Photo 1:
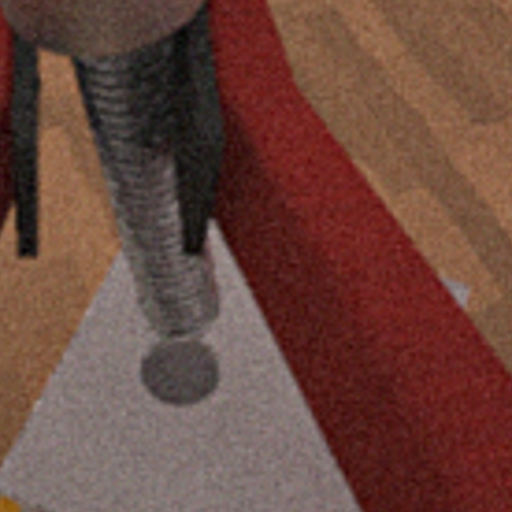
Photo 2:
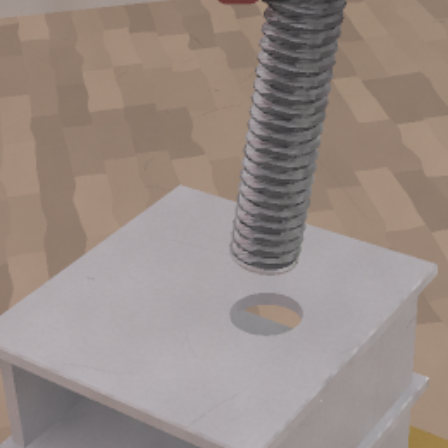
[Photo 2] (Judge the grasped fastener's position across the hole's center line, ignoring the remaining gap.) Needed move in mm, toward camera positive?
-2.9 mm

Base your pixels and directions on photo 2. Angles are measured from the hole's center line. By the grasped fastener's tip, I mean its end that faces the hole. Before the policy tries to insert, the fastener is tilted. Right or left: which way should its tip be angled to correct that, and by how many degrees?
Right, 9 degrees
